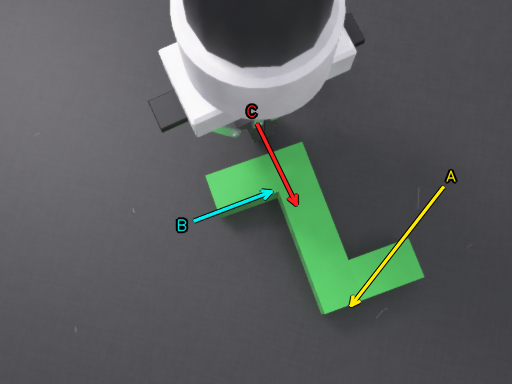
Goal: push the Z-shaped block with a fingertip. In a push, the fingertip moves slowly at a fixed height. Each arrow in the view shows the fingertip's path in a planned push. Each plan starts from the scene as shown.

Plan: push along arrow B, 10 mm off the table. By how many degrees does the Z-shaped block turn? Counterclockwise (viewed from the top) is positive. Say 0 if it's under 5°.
-22

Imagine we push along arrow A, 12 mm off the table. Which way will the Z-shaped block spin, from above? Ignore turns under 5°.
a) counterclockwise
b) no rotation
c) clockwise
c
